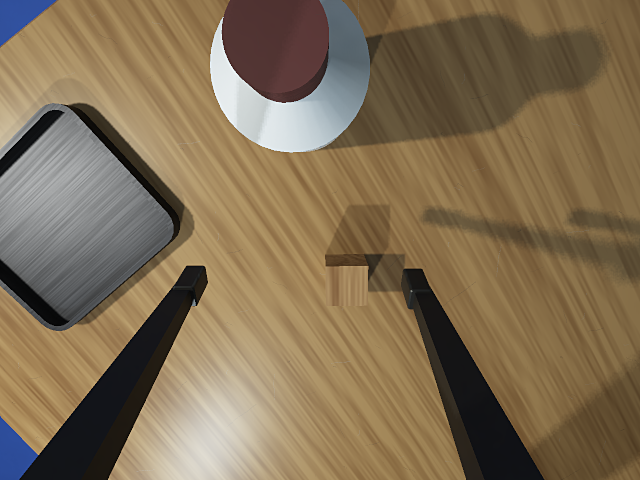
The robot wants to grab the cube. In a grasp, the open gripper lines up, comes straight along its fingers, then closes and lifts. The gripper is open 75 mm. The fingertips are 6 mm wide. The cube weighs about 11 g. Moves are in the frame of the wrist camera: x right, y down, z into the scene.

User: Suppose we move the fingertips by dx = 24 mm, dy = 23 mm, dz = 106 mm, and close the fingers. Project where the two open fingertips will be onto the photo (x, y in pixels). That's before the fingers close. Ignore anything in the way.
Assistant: (291, 293) and (402, 295)

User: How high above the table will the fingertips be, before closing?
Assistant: 12 mm

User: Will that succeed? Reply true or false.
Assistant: true
